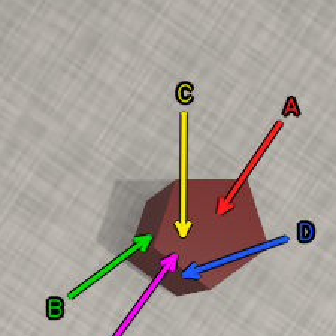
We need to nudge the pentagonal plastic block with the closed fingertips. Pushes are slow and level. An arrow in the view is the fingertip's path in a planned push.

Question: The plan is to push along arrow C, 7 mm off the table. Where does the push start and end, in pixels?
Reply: From (183, 113) to (182, 235)

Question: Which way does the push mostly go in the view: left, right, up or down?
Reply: down

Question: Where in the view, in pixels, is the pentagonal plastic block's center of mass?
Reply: (193, 236)

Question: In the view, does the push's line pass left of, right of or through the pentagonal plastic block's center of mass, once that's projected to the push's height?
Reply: Through it

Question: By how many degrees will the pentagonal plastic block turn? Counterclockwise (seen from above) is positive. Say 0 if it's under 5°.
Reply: 0
